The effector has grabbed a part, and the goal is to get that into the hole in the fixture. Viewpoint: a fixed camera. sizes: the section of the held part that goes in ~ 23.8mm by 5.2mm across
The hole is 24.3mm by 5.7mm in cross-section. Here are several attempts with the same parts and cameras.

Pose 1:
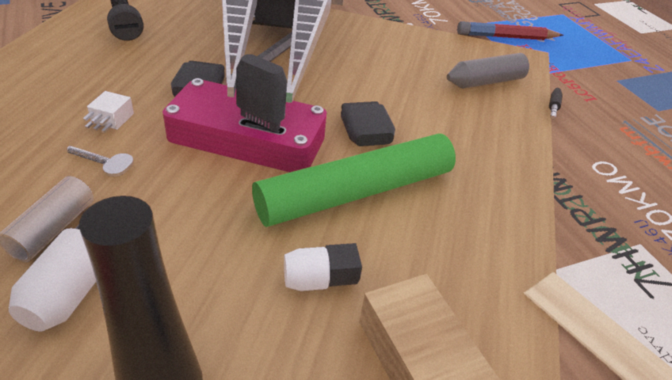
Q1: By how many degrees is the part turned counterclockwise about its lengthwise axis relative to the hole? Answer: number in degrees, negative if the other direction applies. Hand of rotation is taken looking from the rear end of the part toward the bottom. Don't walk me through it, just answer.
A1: -14

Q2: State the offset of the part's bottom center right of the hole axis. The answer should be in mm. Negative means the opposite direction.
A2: -1.2

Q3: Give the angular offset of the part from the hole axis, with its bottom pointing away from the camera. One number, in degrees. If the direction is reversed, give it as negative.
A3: 1

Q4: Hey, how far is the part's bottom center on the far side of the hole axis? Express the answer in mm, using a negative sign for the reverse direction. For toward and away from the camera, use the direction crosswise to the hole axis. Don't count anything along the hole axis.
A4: 2.4

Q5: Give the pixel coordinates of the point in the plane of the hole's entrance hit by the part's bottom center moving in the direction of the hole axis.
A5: [260, 123]

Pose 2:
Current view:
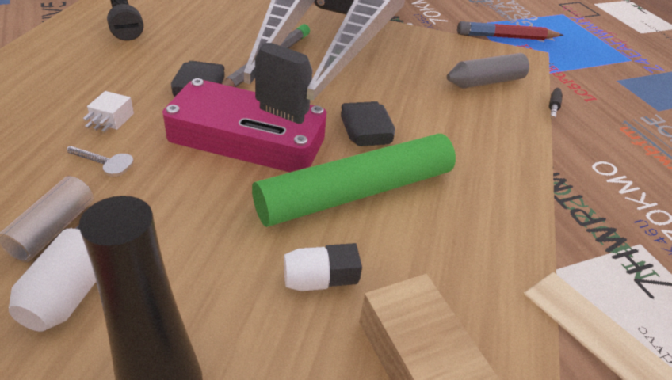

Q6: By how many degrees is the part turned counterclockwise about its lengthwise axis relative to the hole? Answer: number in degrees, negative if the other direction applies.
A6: -9

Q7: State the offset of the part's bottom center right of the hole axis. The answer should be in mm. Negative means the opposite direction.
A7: 9.9

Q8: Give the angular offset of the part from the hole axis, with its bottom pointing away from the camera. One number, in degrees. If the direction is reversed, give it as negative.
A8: 4

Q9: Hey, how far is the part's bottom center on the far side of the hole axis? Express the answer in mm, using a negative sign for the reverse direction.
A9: -13.7

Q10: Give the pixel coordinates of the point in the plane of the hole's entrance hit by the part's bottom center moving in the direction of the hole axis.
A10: [281, 142]

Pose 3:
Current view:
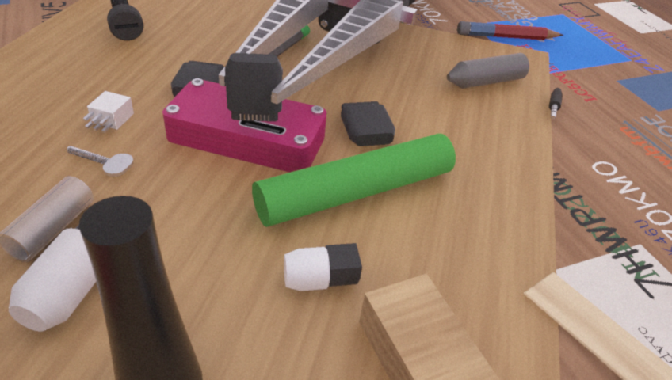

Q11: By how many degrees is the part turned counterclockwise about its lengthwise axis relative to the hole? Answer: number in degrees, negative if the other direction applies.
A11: 18

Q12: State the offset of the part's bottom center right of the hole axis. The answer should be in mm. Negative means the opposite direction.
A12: -3.8

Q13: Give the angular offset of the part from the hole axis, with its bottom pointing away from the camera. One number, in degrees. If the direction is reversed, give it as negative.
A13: 0

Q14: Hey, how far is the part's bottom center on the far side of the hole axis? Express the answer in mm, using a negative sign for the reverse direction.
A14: -2.7

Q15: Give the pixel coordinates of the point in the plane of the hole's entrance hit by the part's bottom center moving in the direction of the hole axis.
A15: [255, 129]

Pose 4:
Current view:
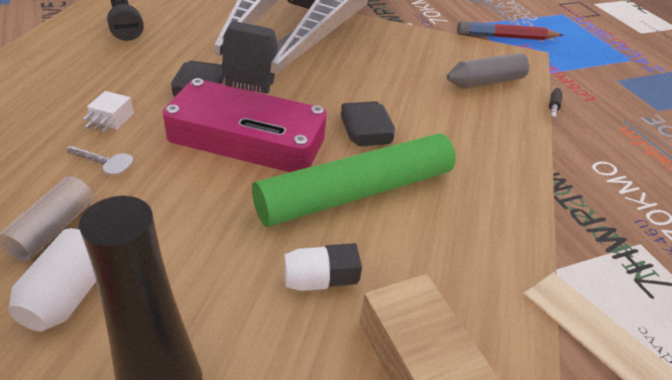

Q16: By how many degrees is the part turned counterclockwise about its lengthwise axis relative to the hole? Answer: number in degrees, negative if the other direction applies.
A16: 12

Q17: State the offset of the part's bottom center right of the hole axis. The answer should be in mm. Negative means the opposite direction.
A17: -7.5

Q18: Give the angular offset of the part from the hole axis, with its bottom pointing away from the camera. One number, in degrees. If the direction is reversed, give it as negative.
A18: 2

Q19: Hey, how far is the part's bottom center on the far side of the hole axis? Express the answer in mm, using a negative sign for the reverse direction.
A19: 17.8

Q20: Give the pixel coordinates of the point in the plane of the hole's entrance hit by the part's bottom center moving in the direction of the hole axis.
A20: [248, 107]
